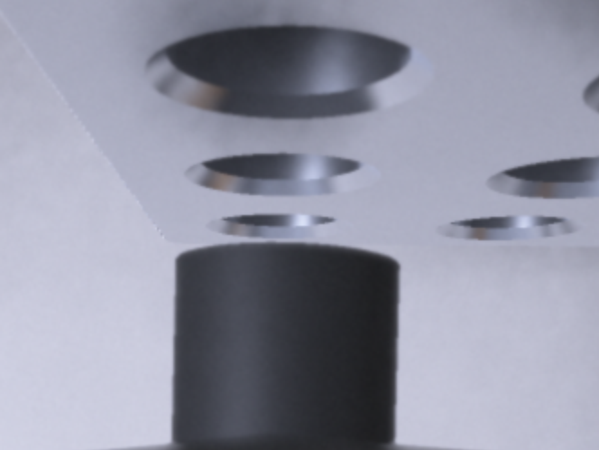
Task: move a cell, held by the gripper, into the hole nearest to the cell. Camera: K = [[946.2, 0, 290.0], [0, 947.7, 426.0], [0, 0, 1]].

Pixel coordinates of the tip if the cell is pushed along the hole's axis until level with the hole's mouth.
[288, 90]
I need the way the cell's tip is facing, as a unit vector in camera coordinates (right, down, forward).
[0.02, -1.00, -0.02]
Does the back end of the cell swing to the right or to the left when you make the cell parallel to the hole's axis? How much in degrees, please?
1° right
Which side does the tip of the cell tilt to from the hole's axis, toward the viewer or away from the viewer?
Away
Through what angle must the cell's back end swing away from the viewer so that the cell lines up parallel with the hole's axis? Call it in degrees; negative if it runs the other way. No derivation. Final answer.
2
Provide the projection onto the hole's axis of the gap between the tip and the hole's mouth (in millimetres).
13.6
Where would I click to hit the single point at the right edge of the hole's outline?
[410, 79]
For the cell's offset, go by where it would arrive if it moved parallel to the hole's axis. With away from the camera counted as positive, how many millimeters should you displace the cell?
-2.8 mm
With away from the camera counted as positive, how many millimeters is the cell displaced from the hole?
2.8 mm
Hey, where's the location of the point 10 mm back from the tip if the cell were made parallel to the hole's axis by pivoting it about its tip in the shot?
[287, 382]
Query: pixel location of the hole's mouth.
[289, 79]
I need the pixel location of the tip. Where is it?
[287, 259]
